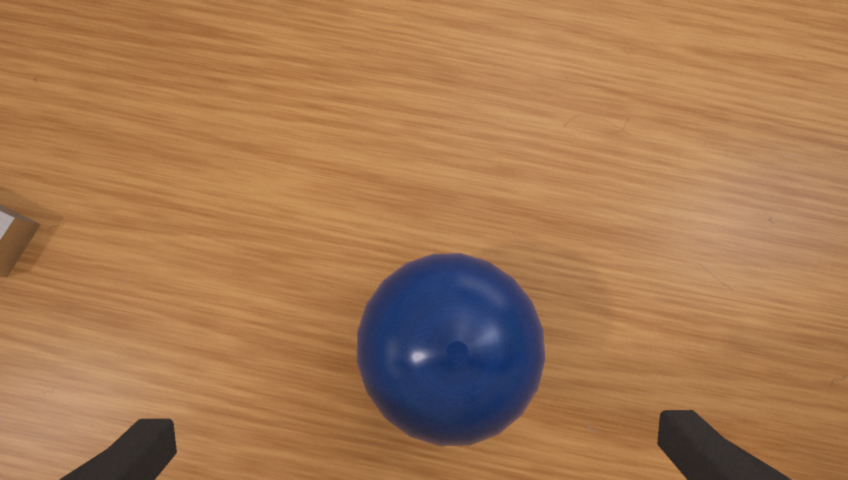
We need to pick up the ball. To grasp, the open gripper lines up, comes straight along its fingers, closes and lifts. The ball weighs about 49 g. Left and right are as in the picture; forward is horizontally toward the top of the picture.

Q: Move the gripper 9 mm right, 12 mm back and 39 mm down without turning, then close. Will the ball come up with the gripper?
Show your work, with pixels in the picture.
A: Open fingertips: (278, 443) and (621, 437)
Their height above the table: 23 mm
Way in: clear.
The fingers overlap it by 6 mm from their tips.
They meet a corner or a slope.
That's too steep for friction to hold.
Answer: No.

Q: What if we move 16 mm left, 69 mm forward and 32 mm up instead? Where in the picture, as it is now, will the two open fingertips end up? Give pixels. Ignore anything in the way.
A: (11, 34) and (623, 33)
